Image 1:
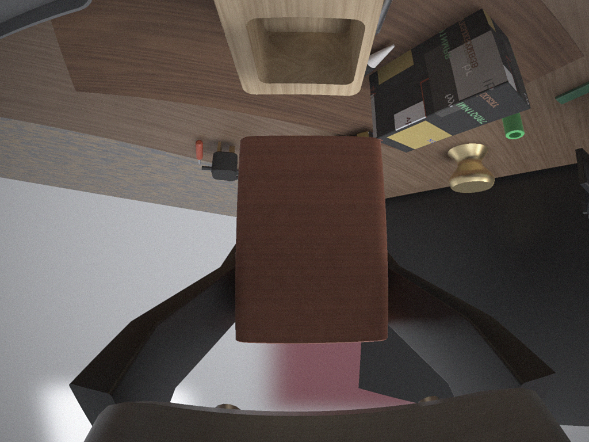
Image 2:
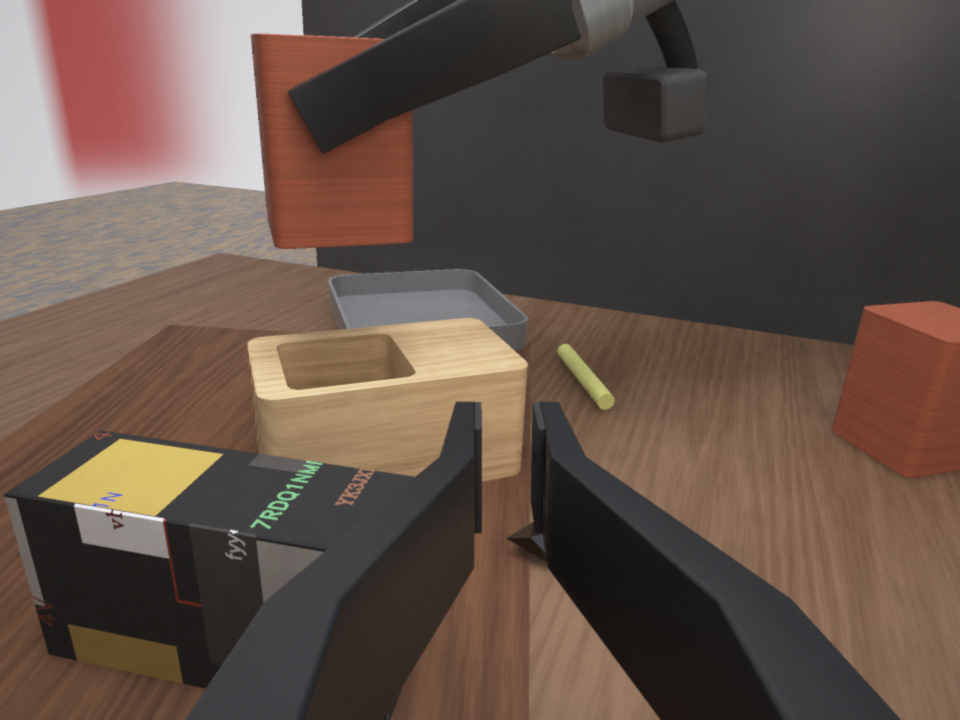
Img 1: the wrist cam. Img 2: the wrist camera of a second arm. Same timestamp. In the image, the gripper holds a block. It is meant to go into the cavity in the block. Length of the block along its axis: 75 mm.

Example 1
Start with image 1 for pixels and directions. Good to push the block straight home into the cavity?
No. Move the block 3 mm to the left and 1 mm nearer to the camera. Then slide it straight in.
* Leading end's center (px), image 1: [308, 160]
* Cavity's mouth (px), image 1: [305, 54]
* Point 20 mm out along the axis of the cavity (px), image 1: [305, 84]
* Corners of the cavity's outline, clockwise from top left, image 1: [244, 18], [367, 20], [352, 85], [259, 83]
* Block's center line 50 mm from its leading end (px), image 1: [309, 271]
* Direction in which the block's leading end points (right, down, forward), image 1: [0.00, -0.99, 0.16]
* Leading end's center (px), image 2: [337, 229]
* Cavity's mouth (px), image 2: [343, 359]
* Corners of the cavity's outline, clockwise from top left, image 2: [275, 343], [388, 332], [418, 375], [288, 391]
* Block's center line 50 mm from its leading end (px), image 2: [331, 106]
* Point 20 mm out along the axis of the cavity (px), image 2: [341, 318]
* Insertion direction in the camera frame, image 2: [-0.03, 0.92, 0.39]
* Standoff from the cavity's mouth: 62 mm
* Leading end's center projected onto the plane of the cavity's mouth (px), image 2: [343, 361]
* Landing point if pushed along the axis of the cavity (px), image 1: [310, 55]
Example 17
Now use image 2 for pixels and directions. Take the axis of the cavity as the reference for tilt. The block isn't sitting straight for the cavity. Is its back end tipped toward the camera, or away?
Toward
